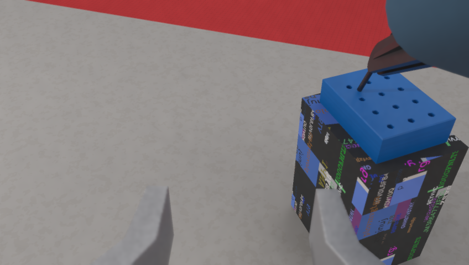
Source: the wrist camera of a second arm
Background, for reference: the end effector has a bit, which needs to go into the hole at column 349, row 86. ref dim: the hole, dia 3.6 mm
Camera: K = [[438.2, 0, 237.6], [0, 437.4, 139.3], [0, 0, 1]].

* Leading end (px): (359, 90)
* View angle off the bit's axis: 59.0 deg
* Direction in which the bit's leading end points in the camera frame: [-0.27, 0.67, 0.69]
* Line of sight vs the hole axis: 56.7 deg
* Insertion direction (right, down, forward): [0.01, 0.75, 0.66]
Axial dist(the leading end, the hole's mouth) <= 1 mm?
Yes
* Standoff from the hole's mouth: 0.6 mm
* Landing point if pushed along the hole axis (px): (358, 91)
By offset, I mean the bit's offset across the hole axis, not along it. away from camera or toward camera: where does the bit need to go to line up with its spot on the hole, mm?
away from camera, 3.1 mm
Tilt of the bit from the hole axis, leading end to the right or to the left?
Left
